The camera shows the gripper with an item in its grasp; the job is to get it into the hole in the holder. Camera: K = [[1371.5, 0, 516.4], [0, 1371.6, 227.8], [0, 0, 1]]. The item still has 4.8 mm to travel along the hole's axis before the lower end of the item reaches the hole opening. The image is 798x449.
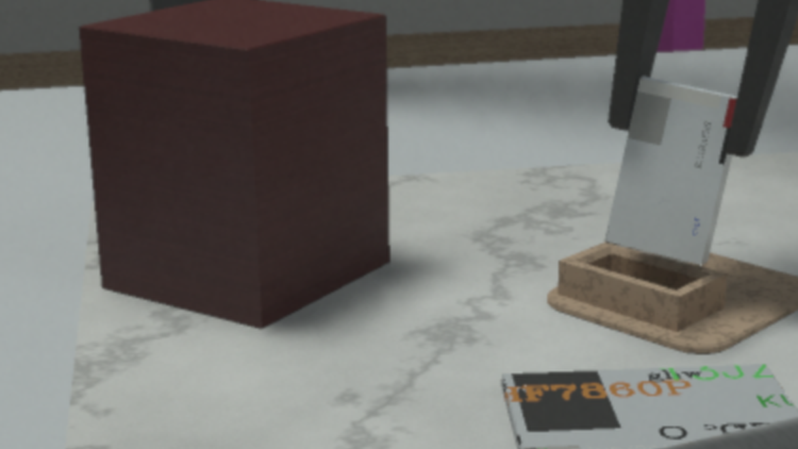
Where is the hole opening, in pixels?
(641, 267)
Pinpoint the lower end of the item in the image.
(655, 253)
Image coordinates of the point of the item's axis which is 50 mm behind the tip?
(688, 108)
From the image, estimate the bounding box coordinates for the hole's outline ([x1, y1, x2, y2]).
[582, 248, 703, 287]
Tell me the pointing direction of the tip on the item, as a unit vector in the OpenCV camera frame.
[-0.21, 0.97, 0.13]
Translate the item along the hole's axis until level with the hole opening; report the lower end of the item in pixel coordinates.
(654, 266)
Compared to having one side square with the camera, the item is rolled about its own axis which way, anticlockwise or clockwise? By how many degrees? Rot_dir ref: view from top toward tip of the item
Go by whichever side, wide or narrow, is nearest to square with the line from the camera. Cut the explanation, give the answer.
clockwise, 11°
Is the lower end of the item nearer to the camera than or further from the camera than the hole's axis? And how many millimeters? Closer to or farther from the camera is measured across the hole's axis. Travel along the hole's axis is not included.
further, 0.8 mm
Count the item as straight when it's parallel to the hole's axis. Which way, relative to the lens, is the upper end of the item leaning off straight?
Away from the lens
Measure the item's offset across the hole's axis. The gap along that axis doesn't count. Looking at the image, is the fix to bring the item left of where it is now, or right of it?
The fix is to bring it left.
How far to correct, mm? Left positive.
4.4 mm
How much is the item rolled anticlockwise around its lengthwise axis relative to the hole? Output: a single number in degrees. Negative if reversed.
+21
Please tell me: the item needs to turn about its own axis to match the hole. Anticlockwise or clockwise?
clockwise
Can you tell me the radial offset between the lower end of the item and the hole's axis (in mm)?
4.5 mm
